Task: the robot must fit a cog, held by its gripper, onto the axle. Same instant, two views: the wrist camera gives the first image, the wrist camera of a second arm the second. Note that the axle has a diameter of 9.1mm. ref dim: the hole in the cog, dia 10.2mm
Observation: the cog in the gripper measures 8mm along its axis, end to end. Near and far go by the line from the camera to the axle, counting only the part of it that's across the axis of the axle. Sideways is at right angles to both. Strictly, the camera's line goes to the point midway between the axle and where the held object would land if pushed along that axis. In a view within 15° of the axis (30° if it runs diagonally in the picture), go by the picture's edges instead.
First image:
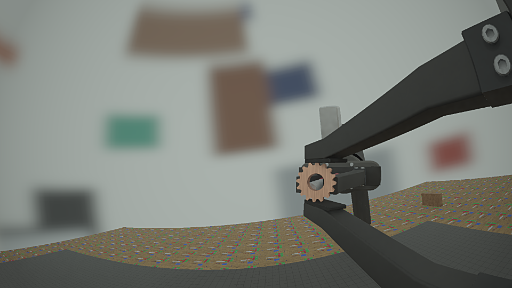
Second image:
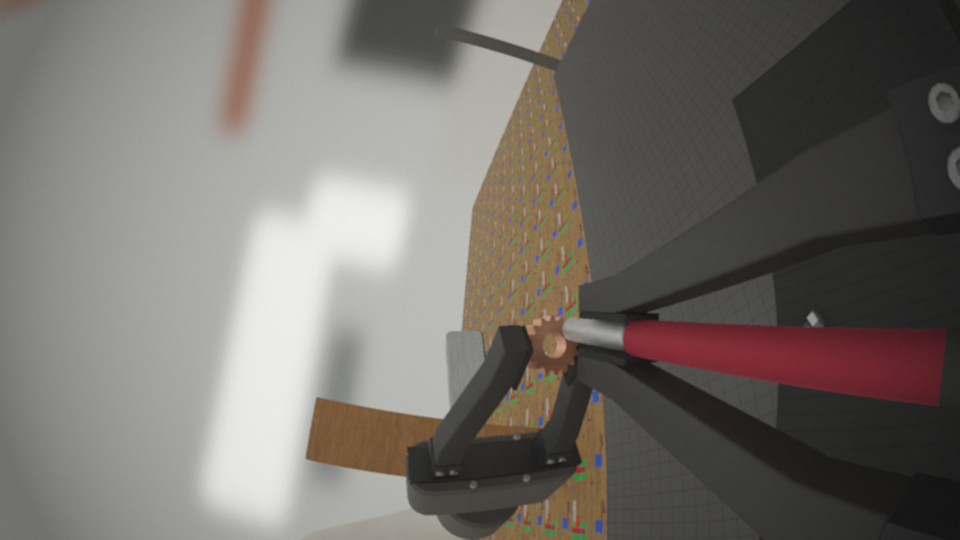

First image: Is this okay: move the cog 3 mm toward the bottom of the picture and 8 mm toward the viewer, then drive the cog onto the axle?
Not yet. That move goes the wrong way. Swing the cog's back end 6 degrees away from the viewer, pivoting on its leading end. Shift the cog 3 mm toward the bottom of the picture and 8 mm away from the viewer. Then slide it straight on.
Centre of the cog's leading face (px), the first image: (317,181)
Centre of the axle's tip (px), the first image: (308,190)
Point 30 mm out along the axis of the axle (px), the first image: (291,197)
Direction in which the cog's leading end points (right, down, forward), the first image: [0.44, 0.13, 0.89]
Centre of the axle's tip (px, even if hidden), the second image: (571,328)
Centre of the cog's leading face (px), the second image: (554,345)
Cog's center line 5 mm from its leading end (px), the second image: (548,345)
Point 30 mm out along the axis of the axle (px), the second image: (541,324)
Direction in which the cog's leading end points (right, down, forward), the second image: [0.29, -0.15, -0.95]
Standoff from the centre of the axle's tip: 3 mm
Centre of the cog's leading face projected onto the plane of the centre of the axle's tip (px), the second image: (557,346)
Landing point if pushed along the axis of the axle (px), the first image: (318,181)
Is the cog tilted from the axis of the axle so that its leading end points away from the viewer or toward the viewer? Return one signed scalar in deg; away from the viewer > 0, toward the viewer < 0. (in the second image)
2
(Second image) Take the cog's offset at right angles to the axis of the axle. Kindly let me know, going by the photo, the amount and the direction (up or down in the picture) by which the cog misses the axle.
Down, 8 mm
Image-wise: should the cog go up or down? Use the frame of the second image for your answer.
Up
